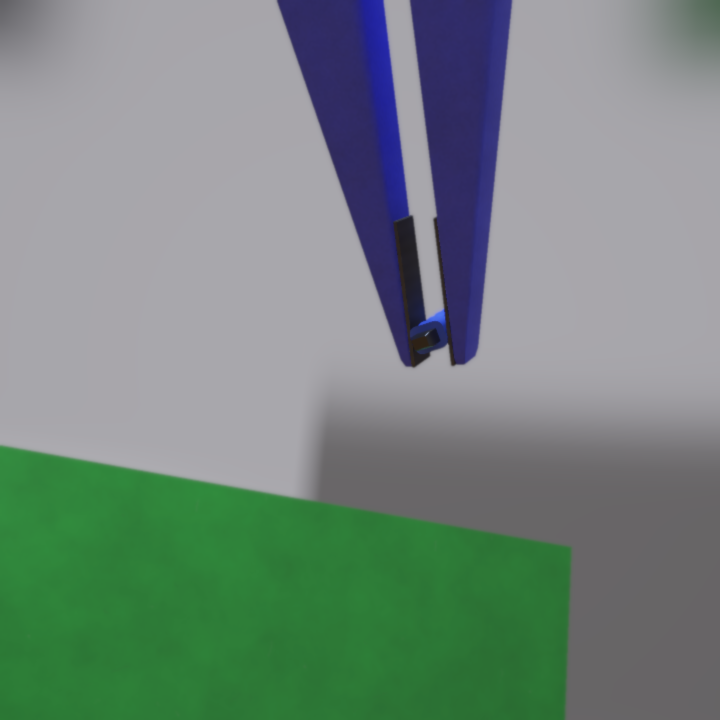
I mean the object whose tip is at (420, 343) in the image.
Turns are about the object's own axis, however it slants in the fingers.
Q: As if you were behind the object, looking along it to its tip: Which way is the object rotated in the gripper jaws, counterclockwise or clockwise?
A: Clockwise
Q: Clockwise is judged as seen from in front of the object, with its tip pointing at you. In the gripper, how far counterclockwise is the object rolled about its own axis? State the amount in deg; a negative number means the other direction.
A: +14
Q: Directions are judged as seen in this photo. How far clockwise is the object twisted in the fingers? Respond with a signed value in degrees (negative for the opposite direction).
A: -14
